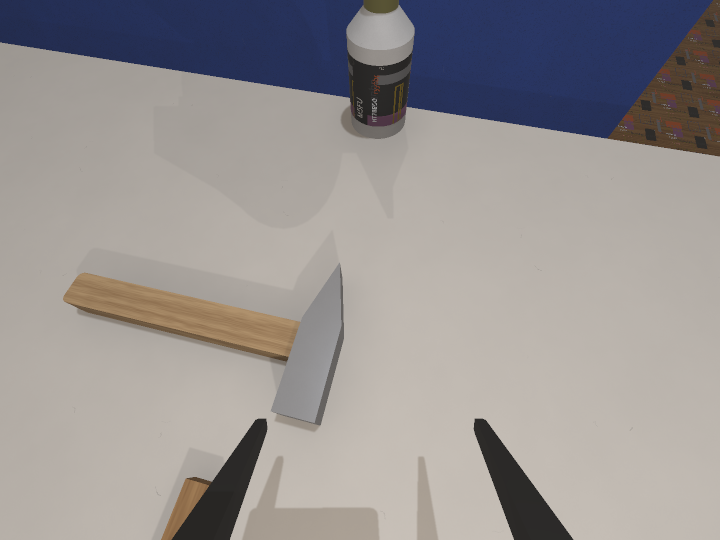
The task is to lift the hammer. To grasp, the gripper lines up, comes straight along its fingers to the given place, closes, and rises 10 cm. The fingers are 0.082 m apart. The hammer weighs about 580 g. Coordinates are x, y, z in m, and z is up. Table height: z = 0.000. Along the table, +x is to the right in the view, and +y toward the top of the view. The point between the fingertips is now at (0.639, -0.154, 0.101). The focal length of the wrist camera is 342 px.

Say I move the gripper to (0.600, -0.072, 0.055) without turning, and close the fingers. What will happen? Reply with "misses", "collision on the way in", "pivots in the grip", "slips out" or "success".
misses

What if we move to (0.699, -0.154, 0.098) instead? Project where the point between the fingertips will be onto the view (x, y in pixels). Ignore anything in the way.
(519, 423)

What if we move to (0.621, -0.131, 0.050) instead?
(336, 384)
